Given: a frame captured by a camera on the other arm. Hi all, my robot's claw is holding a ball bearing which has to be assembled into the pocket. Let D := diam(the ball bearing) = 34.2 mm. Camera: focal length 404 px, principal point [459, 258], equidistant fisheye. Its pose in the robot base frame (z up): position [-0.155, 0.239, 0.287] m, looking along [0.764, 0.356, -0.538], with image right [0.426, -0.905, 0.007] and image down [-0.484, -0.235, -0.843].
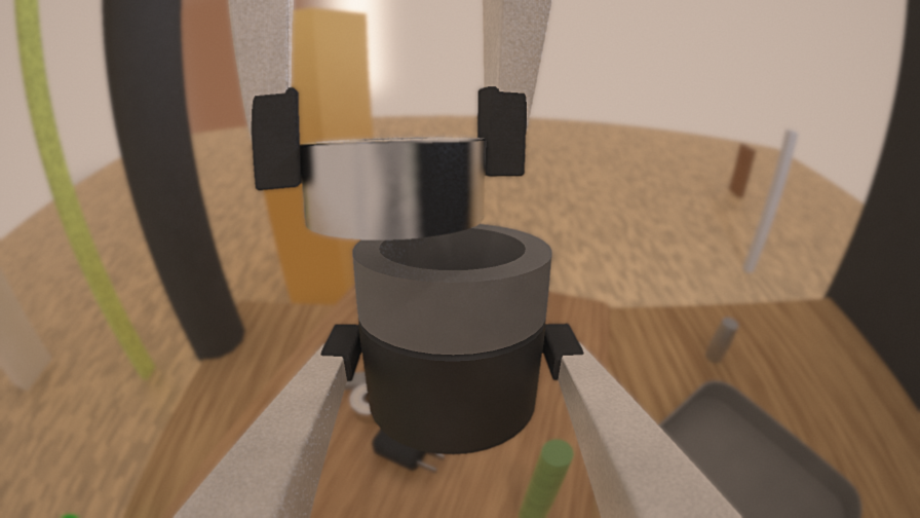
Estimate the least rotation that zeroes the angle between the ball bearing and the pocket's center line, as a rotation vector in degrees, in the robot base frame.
[0, 0, 0]
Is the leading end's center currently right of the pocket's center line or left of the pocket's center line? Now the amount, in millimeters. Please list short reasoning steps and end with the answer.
Leading end at [394, 216], pocket at [452, 245]
Gap along the axis ≈ 11.3 mm
Pushed straight in, it lands at [396, 271]
Its miss has a component of 55.7 px left
Scale that way ≈ 4.56 px/mm
Offset = 55.7 / 4.56 = 12.2 mm
Final answer: left, 12.2 mm
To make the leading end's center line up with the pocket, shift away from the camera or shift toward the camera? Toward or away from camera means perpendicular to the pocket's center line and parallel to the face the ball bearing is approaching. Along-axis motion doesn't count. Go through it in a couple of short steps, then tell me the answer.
Leading end at [394, 216], pocket at [452, 245]
Gap along the axis ≈ 11.3 mm
Pushed straight in, it lands at [396, 271]
Its miss has a component of 25.2 px toward the camera
Scale that way ≈ 1.44 px/mm
Offset = 25.2 / 1.44 = 17.5 mm
Final answer: away
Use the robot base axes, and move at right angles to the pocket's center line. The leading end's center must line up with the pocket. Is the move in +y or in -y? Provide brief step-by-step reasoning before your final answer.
Move right ≈ 12.2 mm, along [0.50, -0.87, -0.02]
Move away from the camera ≈ 17.6 mm, along [0.84, 0.49, -0.24]
y: 12.2 × -0.87 + 17.6 × 0.49 = -2.0 mm
Final answer: -y
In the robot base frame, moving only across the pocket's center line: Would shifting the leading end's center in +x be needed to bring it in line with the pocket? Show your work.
Move right ≈ 12.2 mm, along [0.50, -0.87, -0.02]
Move away from the camera ≈ 17.6 mm, along [0.84, 0.49, -0.24]
x: 12.2 × 0.5 + 17.6 × 0.84 = 20.9 mm
Final answer: yes
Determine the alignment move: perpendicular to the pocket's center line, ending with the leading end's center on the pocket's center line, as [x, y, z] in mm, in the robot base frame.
[20.8, -2.1, -4.5]
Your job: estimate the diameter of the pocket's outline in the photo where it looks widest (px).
146 px
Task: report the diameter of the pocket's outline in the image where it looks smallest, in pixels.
43 px
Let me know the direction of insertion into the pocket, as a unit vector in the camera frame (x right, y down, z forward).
[-0.01, 0.95, 0.32]
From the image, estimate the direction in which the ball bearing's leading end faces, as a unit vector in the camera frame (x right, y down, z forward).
[-0.01, 0.95, 0.31]
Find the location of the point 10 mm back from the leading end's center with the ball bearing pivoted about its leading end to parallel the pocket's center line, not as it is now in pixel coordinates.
[393, 163]
